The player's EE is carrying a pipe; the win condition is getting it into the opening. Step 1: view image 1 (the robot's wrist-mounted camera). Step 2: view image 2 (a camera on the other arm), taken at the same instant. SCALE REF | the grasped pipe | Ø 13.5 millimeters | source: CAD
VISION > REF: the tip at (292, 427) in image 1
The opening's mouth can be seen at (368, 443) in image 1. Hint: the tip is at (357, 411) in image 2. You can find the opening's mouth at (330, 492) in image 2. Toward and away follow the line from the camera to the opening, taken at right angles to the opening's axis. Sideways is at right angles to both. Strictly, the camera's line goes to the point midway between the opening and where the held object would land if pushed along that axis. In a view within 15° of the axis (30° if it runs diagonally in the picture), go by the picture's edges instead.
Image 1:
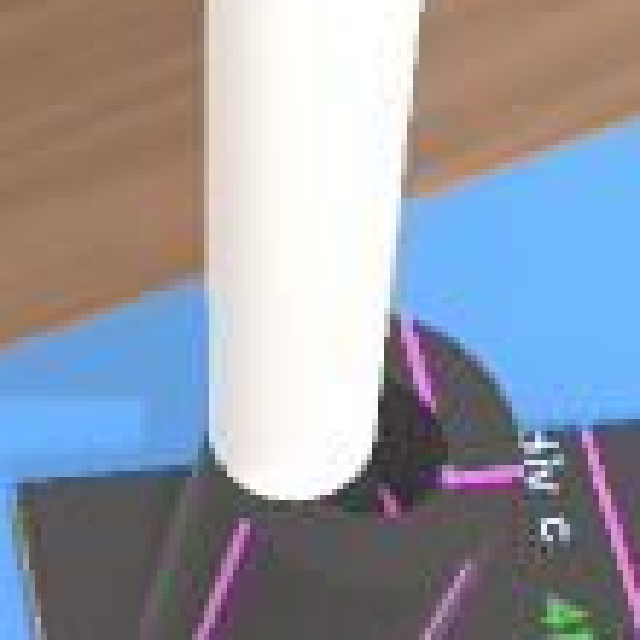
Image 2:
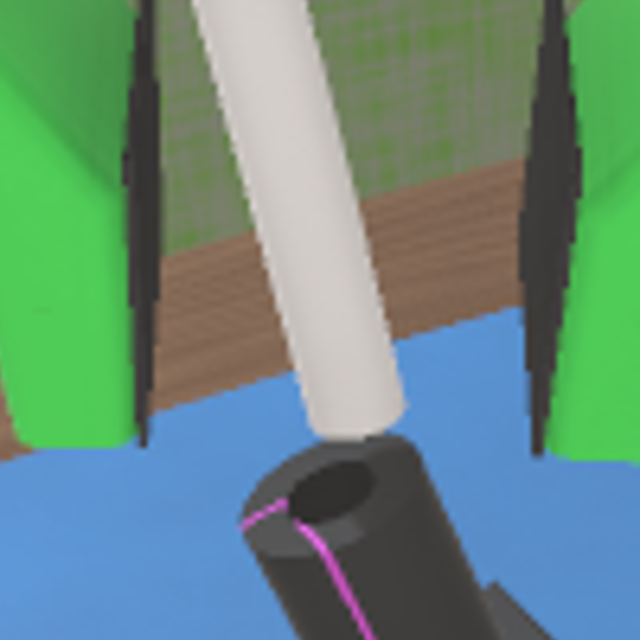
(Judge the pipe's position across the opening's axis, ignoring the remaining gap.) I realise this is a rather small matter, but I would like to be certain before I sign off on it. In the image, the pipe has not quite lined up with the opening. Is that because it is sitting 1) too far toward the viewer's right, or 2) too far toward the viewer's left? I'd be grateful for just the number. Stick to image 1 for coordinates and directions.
2
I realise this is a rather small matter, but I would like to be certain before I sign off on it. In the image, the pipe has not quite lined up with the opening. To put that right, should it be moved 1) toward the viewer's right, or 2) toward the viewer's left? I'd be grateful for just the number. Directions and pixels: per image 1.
1
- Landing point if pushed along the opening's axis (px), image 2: (378, 455)
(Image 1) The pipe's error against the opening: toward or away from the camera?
Toward
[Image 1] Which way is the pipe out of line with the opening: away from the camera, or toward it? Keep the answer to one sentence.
It is out of line toward the camera.
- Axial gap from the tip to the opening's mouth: 8 mm
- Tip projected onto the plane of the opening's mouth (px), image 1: (274, 473)
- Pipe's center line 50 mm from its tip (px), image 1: (311, 22)
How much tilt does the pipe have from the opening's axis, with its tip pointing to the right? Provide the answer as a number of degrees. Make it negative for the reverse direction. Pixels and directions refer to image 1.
9.3
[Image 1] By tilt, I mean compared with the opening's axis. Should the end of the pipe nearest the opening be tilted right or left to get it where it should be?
left
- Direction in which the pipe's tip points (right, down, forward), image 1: [0.00, 0.44, 0.90]
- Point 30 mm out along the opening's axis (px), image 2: (244, 323)
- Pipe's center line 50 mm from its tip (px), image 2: (274, 93)
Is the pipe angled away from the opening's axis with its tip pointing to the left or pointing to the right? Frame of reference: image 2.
Left
